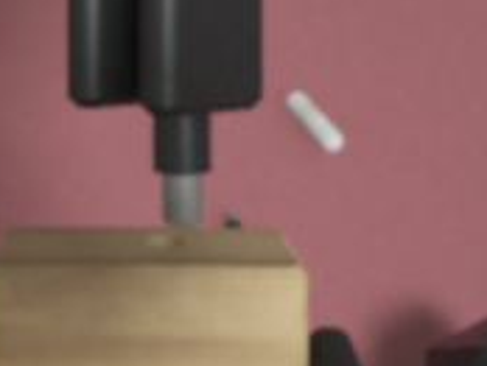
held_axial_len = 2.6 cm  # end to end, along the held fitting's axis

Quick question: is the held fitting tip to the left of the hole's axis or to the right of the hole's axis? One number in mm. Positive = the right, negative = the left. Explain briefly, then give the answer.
Tip at (183, 221), hole at (160, 241)
Gap along the axis ≈ 1.7 mm
Pushed straight in, it lands at (183, 236)
Its miss has a component of 23.2 px to the right
Scale that way ≈ 8.99 px/mm
Offset = 23.2 / 8.99 = 2.6 mm
Answer: 2.6
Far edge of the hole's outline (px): (160, 235)
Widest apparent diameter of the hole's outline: 45 px
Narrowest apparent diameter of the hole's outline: 12 px
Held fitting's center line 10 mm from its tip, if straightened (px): (182, 132)
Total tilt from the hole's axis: 1 deg
